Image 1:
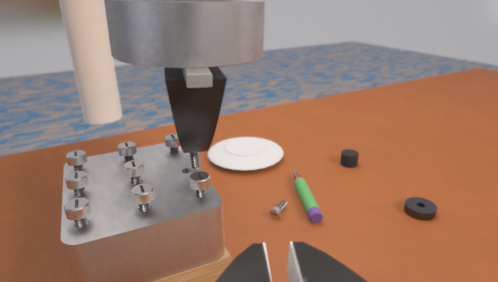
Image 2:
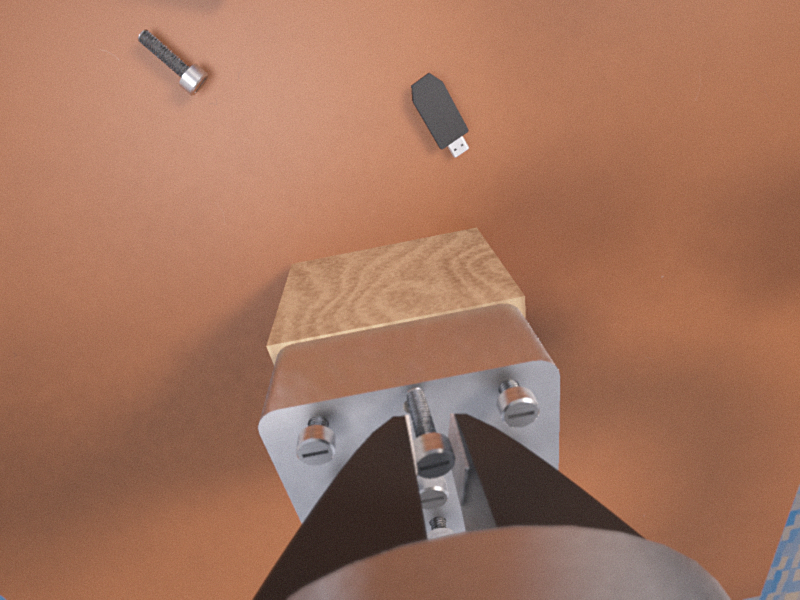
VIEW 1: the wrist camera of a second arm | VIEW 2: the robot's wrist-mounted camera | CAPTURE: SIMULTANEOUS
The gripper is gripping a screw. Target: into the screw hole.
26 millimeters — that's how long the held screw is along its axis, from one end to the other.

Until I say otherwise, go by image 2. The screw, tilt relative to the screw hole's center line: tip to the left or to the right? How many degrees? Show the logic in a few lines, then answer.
Tip at x=415, y=394
20 mm back along its center line: x=429, y=448
If it were straight, that would be at x=424, y=446
The difference has a component of 5.3 px to the right
At about 3.78 px/mm, that's 5.3 / 3.78 = 1.4 mm
Its back end leans asin(1.4 / 20) = 4° that way, so its tip points to the left
Answer: left, 4 degrees
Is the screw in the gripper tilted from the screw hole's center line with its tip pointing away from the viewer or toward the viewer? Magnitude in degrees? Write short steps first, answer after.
If it were straight, the screw would be seen about 42° from end-on
It's seen about 46° from end-on
Its back end leans 46 - 42 = 4° away from the viewer, so its tip points toward the viewer
Answer: toward, 4 degrees
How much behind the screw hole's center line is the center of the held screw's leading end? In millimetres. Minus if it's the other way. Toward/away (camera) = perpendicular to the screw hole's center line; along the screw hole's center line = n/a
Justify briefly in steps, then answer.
Image 2: tip at x=415, y=394, screw hole at x=413, y=406
Image 1: tip at x=196, y=167, screw hole at x=186, y=170
Let g be the gap along the axis, d the offset away from image 2's camera, and s the offset to the right in image 2
s ≈ 1.2 mm
In image 2 it looks -3.2 mm out along the axis: 0.69 g + 0.72 d = -3.2
In image 1 it looks 1.7 mm out along the axis: 0.88 g - 0.09 d - 0.46 s = 1.7
Solving: g = 1.9 mm, d = -6.3 mm
Answer: -6.3
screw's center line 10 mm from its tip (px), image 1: x=194, y=153
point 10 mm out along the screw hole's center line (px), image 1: x=184, y=156
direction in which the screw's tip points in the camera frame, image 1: [0.03, 0.87, 0.49]
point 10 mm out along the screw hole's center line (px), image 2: x=417, y=430
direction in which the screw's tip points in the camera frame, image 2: [-0.16, -0.52, 0.84]
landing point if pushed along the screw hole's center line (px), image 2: x=414, y=390
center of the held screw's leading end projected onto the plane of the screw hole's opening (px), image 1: x=196, y=169
